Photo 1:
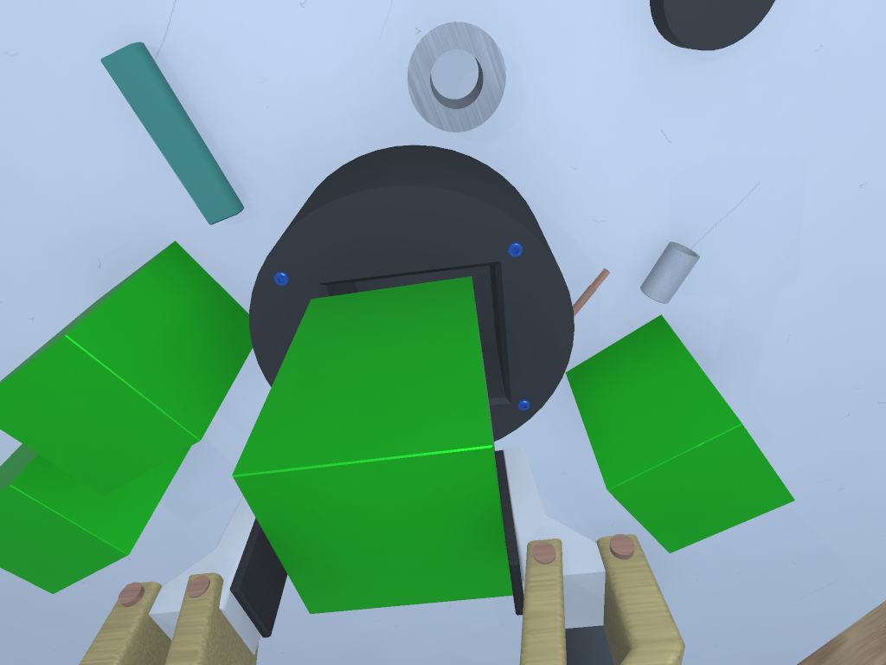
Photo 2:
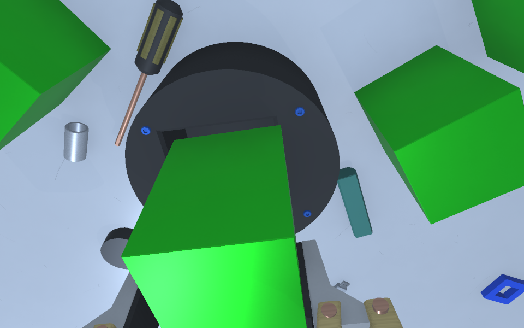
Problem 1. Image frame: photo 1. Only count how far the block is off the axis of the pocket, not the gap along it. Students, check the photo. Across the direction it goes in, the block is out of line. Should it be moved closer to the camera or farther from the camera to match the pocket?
Closer
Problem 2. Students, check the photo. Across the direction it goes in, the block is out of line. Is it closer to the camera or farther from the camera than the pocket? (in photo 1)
Farther
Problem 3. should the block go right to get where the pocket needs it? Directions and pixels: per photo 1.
yes
